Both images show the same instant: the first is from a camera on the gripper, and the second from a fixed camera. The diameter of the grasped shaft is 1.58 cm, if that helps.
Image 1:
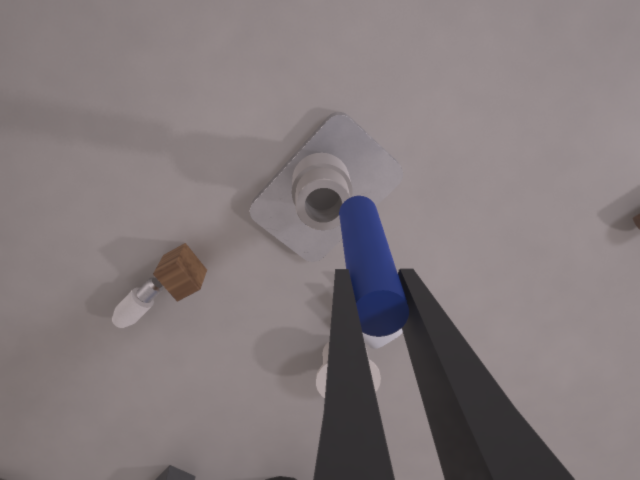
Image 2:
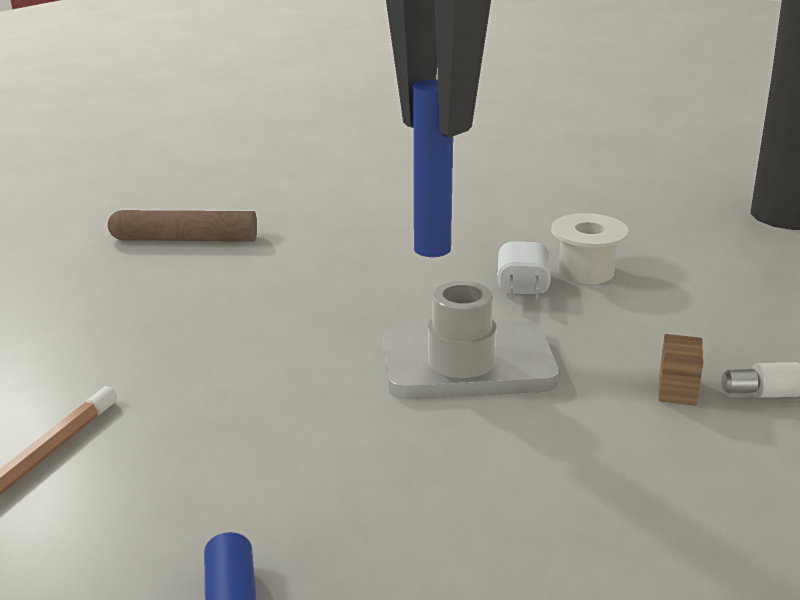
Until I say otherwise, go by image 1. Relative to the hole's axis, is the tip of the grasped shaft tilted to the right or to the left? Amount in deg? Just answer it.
right, 1°
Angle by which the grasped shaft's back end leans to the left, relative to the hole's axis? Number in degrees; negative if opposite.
1
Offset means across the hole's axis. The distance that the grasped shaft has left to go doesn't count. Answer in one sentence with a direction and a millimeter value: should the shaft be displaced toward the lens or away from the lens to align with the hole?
It should be displaced 1.5 mm away from the lens.
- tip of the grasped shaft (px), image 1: (358, 213)
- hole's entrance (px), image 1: (323, 205)
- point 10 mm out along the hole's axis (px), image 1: (324, 214)
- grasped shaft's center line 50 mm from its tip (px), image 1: (372, 276)
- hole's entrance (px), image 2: (462, 294)
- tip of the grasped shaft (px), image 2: (432, 248)
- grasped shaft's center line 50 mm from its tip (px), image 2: (433, 135)
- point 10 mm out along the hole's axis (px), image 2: (463, 272)
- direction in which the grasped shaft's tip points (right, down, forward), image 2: [0.01, 0.87, 0.49]
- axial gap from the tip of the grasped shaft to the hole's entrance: 18.3 mm
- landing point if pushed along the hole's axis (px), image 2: (432, 287)
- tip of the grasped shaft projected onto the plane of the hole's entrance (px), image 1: (353, 196)
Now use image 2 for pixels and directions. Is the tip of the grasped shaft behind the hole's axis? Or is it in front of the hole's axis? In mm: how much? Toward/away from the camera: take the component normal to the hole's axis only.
behind, 5.7 mm
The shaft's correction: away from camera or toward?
Toward the camera.
